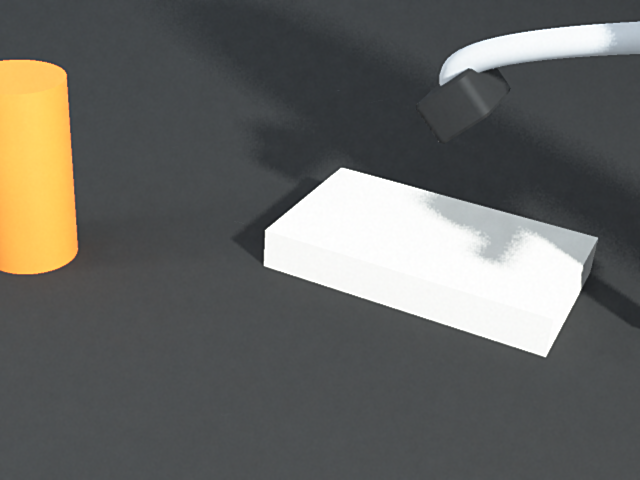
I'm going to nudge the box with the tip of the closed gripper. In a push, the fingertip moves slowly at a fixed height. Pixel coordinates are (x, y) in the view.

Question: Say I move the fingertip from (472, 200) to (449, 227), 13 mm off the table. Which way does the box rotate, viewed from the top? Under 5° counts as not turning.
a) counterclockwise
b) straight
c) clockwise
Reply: b
